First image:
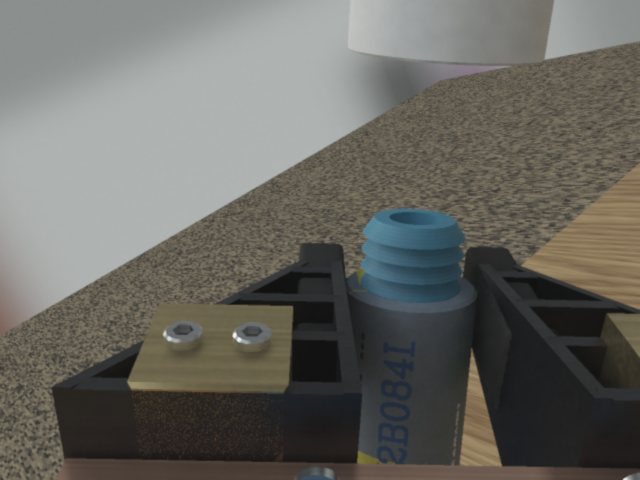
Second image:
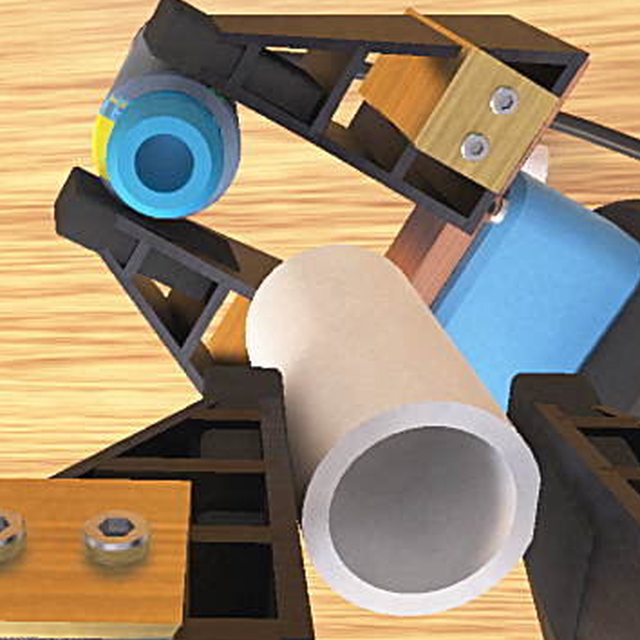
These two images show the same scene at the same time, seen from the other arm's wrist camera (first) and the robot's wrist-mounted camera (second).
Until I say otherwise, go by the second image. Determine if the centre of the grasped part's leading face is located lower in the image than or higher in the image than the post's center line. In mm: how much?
Lower, 16 mm
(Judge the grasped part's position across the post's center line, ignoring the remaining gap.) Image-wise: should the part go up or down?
Up
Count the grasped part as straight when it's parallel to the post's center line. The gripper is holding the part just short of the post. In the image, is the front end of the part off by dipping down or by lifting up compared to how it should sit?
up
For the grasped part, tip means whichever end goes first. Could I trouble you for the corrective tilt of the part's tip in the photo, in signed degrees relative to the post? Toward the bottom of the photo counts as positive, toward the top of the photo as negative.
+1.5°
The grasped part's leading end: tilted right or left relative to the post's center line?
Left
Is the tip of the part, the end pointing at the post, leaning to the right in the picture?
No
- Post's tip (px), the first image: (414,218)
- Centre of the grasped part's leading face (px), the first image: (443,54)
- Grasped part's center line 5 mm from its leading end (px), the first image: (448,10)
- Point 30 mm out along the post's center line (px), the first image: (427,38)
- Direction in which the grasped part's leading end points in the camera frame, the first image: [-0.05, 0.93, 0.36]
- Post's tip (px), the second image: (164,163)
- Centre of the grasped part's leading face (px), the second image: (333,328)
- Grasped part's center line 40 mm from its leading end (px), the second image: (403,471)
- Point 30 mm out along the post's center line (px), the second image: (156,214)
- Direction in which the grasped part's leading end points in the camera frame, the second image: [-0.12, -0.39, 0.91]
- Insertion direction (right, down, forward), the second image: [-0.04, -0.37, 0.93]
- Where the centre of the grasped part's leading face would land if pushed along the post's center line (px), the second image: (315,266)
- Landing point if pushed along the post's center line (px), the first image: (426,270)
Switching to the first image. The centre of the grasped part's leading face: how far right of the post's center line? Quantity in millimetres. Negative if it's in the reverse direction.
+2
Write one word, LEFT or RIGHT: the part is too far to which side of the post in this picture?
RIGHT
